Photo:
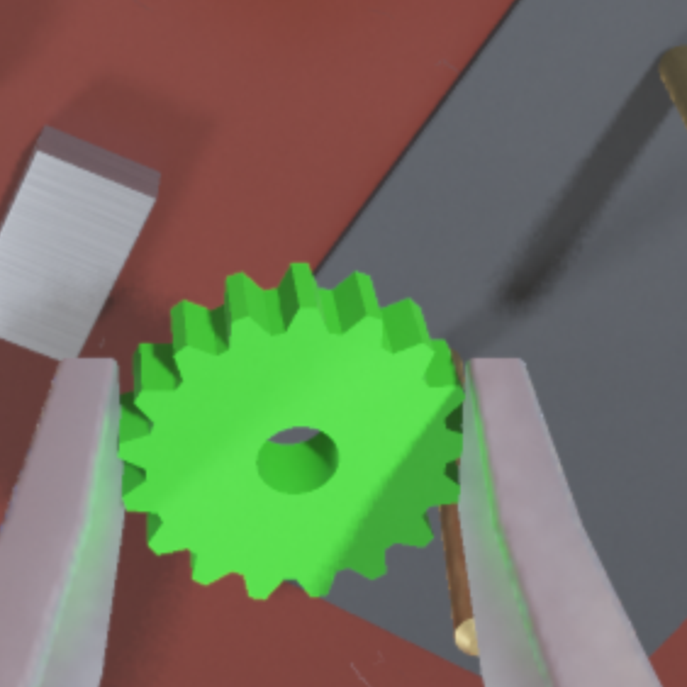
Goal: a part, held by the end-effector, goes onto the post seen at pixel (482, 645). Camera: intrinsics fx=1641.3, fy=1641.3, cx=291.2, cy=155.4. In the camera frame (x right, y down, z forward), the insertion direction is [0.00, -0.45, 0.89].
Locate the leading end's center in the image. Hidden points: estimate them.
(289,411)
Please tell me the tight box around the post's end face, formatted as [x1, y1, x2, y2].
[468, 635, 495, 655]
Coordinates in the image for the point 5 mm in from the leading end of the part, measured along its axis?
(294,440)
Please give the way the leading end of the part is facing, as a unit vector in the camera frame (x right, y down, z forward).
[-0.10, -0.45, 0.89]
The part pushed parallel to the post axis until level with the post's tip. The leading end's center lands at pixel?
(289,376)
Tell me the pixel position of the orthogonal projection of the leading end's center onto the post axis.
(488,685)
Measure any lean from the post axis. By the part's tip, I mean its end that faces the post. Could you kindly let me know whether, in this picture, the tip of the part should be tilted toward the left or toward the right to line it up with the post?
The tip should be tilted toward the right.
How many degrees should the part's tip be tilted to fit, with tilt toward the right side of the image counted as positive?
6°
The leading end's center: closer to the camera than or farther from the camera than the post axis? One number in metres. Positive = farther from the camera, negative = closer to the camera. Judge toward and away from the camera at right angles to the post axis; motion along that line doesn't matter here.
-0.0403
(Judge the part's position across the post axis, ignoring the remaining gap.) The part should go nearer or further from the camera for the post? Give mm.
Further, 40.3 mm.
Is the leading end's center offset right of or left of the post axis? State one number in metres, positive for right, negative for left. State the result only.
-0.0192
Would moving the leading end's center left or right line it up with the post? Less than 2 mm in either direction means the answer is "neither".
Right
